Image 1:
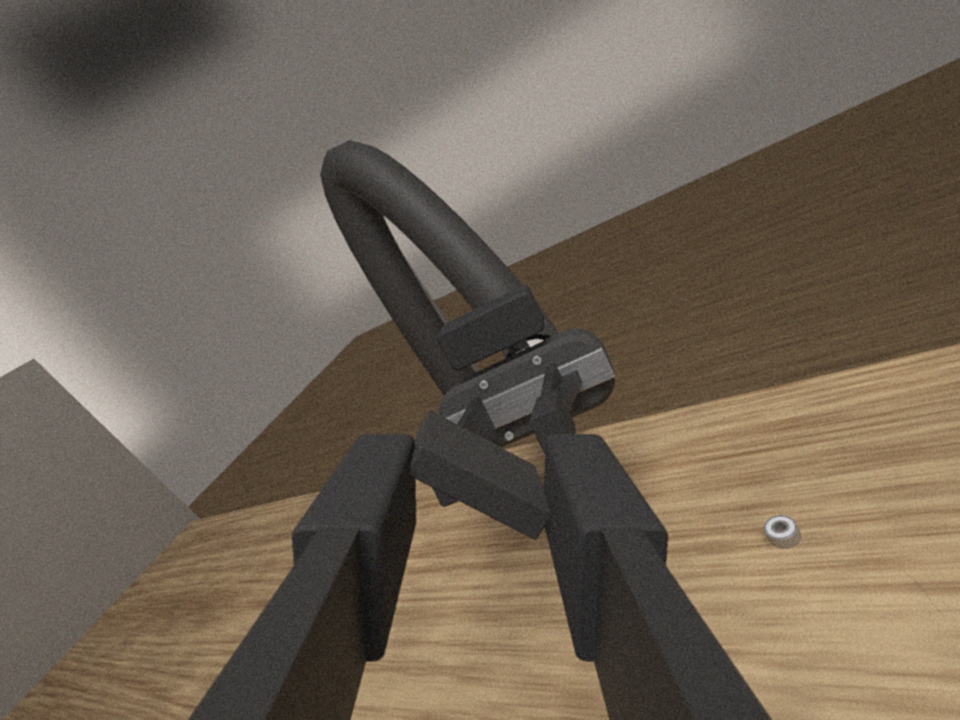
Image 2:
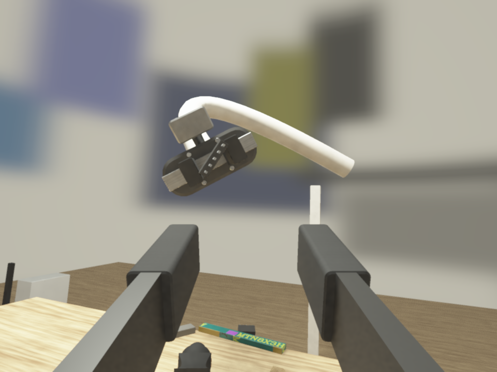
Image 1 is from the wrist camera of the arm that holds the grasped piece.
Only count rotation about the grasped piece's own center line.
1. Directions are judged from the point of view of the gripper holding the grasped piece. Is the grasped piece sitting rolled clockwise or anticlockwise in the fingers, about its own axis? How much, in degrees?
clockwise, 29°
